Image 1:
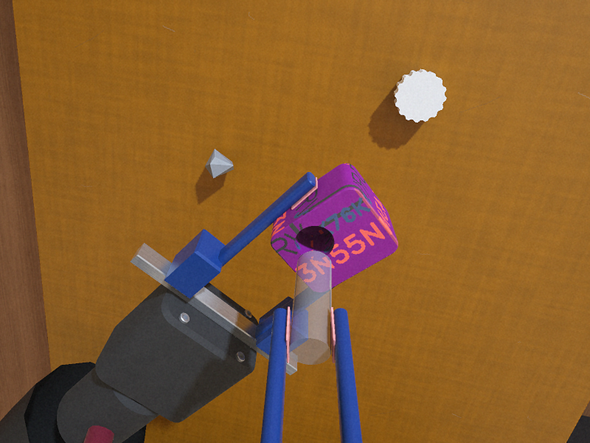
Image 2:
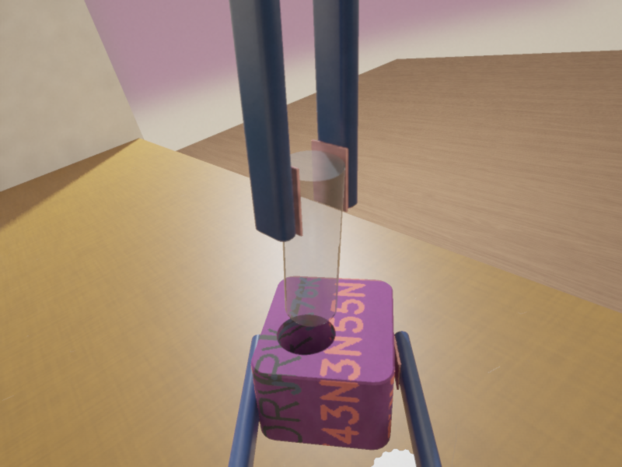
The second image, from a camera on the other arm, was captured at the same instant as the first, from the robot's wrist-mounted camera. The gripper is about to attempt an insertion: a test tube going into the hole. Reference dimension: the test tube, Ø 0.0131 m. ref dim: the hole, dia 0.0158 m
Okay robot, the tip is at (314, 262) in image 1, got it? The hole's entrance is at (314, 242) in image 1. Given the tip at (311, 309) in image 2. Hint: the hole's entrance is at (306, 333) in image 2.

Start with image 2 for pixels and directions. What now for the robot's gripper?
Tilt the test tube's tail end 2.6 degrees left and 6.9 degrees farther from the camera, pivoting on its tip. Shift the test tube 1.7 mm left and 2.0 mm farther from the camera. Then guide it straight in.
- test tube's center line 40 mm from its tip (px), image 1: (309, 350)
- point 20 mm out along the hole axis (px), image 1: (315, 273)
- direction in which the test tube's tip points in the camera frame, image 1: [0.07, -0.60, 0.80]
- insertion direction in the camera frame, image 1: [0.03, -0.50, 0.87]
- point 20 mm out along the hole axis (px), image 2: (302, 271)
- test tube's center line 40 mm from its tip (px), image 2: (312, 167)
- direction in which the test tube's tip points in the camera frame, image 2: [-0.01, 0.81, 0.59]
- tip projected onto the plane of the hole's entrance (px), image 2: (312, 338)
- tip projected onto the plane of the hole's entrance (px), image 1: (314, 248)
